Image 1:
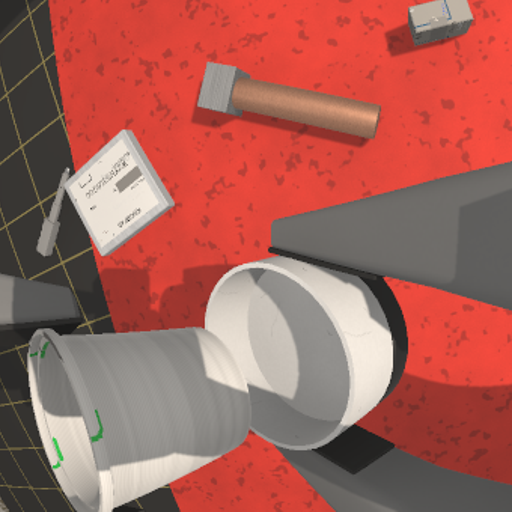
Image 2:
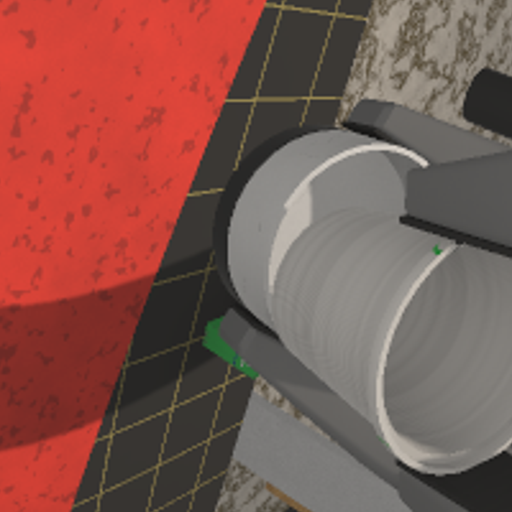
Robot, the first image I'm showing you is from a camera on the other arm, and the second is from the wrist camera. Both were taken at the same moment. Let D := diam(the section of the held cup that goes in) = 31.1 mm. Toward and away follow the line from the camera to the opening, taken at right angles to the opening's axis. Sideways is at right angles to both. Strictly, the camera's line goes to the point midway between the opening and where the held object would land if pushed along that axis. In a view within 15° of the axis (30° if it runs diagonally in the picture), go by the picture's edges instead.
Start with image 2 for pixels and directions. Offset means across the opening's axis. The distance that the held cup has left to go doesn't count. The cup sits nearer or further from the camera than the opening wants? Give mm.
Nearer, 9.6 mm.
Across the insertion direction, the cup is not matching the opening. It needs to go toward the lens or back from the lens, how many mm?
Back from the lens, 9.6 mm.
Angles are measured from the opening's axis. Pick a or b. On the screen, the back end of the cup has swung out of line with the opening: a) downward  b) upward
b
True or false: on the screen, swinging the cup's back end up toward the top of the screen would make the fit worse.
True
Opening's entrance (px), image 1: (268, 361)
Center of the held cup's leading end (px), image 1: (206, 390)
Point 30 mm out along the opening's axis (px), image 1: (156, 405)
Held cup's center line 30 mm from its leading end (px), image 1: (86, 422)
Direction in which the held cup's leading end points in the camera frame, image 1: [0.76, 0.06, 0.65]
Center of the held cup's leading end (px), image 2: (346, 289)
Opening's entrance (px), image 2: (365, 256)
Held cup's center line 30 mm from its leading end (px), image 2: (458, 341)
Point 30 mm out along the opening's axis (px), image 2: (467, 306)
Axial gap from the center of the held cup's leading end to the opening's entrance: 10.8 mm
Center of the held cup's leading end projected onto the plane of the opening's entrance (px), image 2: (314, 270)
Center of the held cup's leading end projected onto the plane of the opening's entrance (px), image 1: (240, 375)
